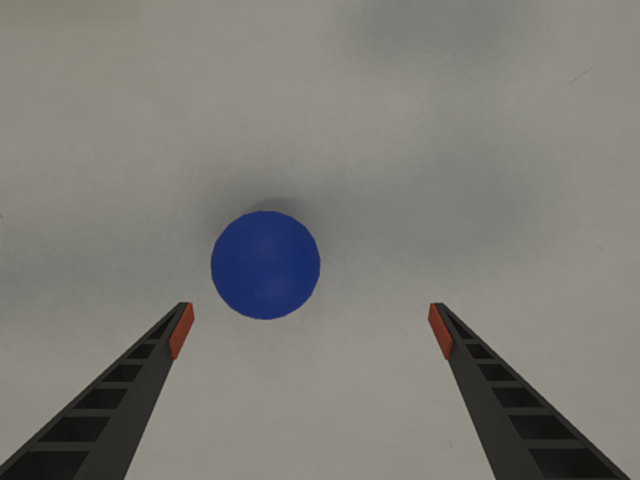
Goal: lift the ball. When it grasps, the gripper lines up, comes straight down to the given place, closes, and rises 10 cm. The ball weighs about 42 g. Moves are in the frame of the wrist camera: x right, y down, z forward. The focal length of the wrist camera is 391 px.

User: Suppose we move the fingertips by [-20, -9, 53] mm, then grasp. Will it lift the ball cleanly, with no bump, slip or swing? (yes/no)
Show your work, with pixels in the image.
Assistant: Open fingertips: [187, 271] and [354, 271]
Their height above the table: 30 mm
Way in: clear.
The fingers overlap it by 21 mm from their tips.
Width at the pads: 49 mm
Once gripped, the pads press on it about 10° from head-on.
Weight: about 42 g
Center of mass: [266, 264], 1 mm horizontally from the middle of where it's gripped
The pads can hold that.
Answer: yes
